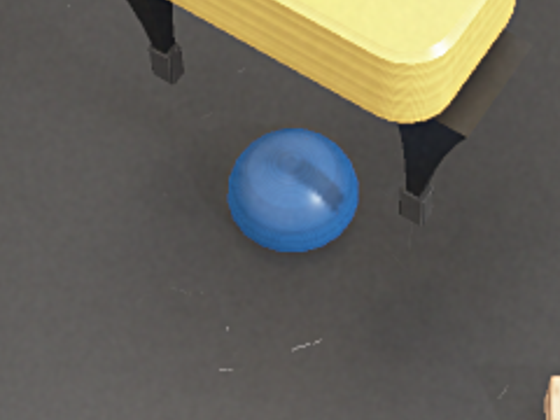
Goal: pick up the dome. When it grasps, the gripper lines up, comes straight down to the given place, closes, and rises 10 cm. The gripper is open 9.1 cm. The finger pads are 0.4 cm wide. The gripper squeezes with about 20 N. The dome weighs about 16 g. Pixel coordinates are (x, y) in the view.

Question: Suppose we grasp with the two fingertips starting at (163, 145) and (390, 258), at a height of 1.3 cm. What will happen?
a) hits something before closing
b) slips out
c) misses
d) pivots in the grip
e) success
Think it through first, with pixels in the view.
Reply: Way in: clear.
The fingers overlap it by 0.8 cm from their tips.
They meet a corner or a slope.
That's too steep for friction to hold.
Answer: b
